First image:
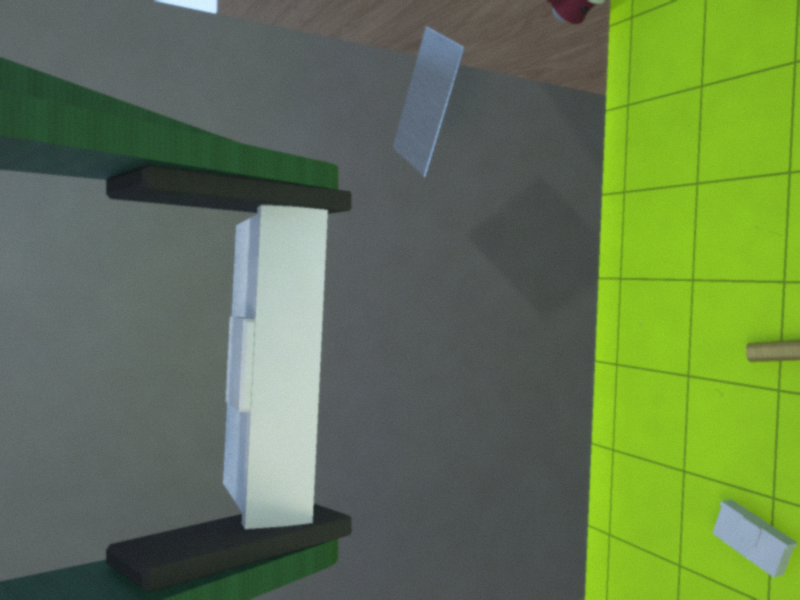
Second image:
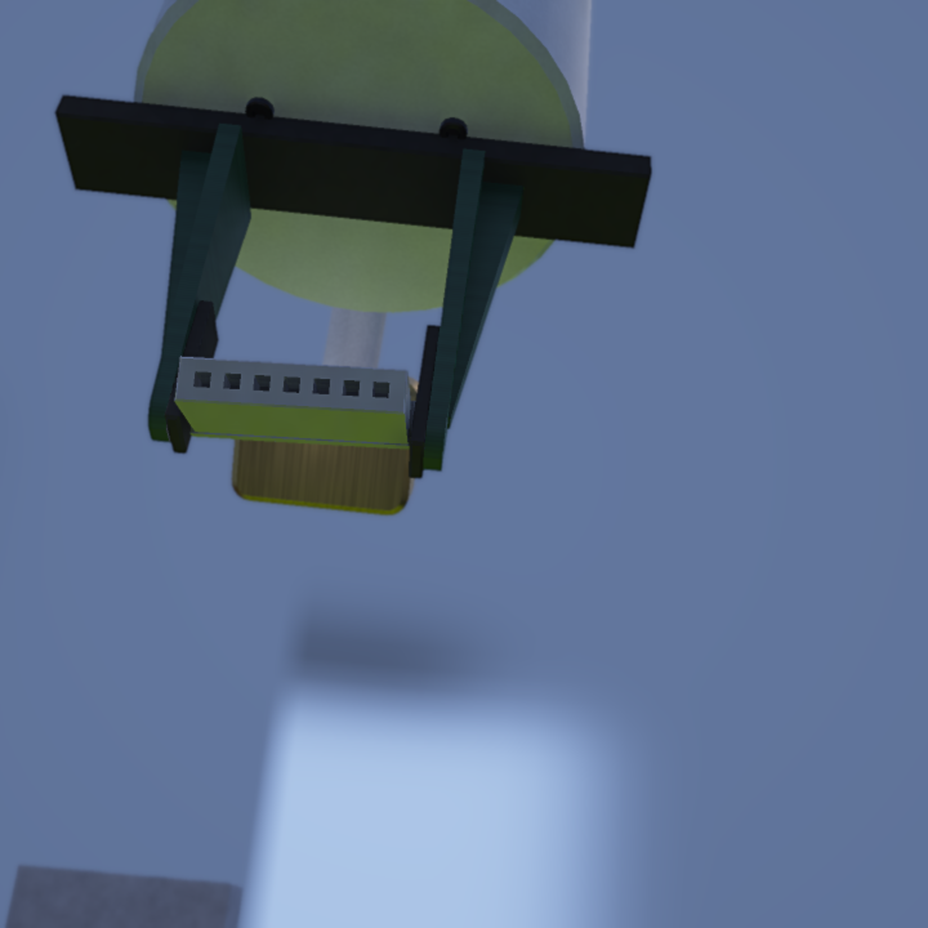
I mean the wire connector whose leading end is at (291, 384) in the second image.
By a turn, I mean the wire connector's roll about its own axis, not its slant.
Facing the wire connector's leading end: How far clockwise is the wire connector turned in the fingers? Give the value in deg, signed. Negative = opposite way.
-3
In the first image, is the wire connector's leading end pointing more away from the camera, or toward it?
away
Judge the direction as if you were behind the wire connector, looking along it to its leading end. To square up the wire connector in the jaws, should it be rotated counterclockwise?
yes
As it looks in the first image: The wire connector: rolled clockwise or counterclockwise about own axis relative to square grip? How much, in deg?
clockwise, 3°
